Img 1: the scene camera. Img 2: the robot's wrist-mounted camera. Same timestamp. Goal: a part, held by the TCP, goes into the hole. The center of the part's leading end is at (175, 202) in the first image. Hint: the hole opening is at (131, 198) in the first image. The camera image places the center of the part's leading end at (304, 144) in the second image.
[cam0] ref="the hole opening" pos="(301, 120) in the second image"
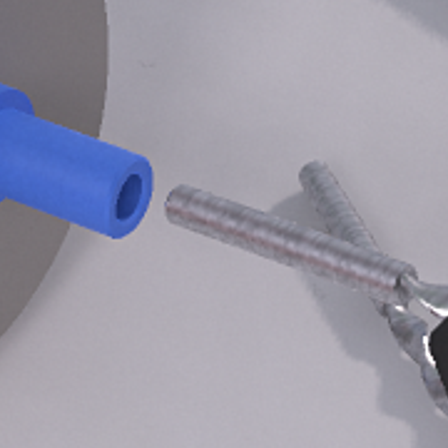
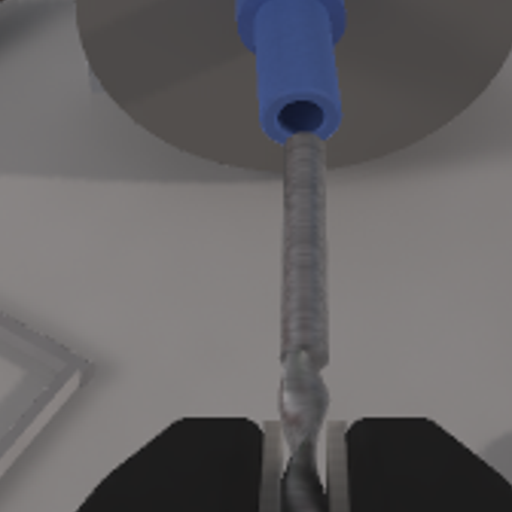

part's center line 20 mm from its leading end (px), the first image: (338, 261)
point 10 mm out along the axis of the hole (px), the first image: (214, 229)
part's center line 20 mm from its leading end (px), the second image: (304, 290)
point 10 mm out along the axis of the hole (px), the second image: (307, 188)
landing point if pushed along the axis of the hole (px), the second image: (301, 109)
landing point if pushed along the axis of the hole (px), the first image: (130, 186)

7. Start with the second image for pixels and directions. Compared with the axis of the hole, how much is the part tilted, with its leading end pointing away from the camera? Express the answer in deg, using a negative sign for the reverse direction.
4

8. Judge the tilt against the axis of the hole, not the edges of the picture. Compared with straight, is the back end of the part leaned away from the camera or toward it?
Toward the camera

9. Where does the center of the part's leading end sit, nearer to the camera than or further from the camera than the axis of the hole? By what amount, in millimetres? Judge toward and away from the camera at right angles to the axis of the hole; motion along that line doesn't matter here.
1.6 mm nearer

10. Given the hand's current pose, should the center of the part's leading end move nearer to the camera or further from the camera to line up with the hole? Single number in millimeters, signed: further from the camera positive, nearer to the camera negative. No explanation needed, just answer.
1.6
